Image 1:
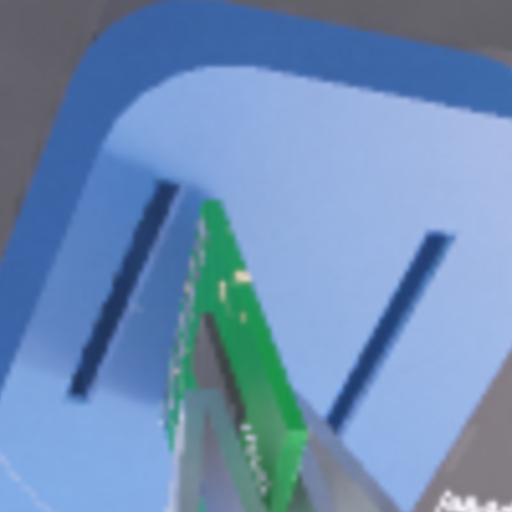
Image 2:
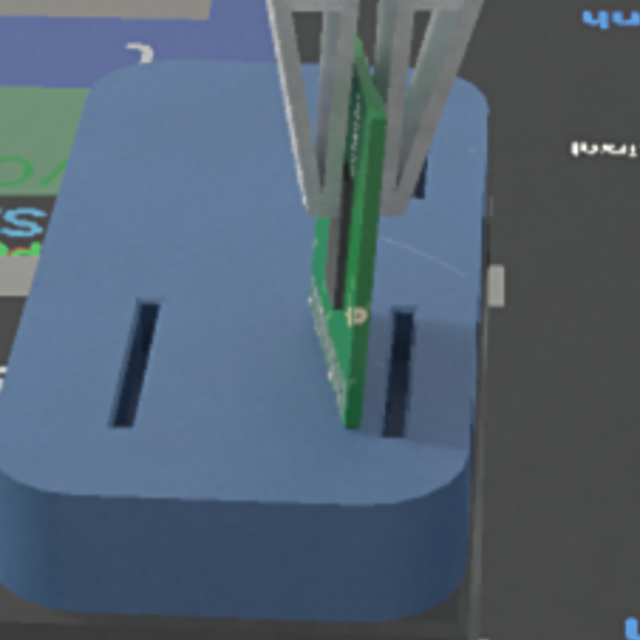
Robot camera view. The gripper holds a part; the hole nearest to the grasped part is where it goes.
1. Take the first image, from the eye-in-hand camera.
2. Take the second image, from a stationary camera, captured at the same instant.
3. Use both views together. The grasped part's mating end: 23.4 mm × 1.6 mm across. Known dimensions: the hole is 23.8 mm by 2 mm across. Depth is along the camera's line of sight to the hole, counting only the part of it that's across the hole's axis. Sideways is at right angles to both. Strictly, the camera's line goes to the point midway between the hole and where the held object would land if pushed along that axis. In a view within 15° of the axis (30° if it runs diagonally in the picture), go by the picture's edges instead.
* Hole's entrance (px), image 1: (121, 297)
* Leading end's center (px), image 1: (188, 309)
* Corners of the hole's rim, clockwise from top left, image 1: (160, 183), (181, 187), (86, 401), (67, 397)
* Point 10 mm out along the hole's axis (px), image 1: (146, 362)
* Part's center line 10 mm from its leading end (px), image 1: (209, 374)
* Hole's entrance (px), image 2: (398, 369)
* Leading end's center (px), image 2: (334, 364)
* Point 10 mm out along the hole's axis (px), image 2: (400, 280)
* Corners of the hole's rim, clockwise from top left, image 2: (394, 307), (414, 308), (403, 435), (382, 434)
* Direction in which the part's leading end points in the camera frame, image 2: [-0.09, 0.93, 0.36]
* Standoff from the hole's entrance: 0.4 mm
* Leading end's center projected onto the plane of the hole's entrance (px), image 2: (334, 368)
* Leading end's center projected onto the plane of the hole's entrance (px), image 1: (187, 307)
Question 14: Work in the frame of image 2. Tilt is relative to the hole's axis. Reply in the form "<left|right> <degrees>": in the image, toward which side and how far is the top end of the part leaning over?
right 4
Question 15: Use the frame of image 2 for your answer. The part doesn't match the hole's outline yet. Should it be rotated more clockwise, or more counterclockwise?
It should be rotated more clockwise.
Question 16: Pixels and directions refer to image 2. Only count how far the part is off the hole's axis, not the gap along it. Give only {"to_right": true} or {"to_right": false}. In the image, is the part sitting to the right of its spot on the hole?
{"to_right": false}
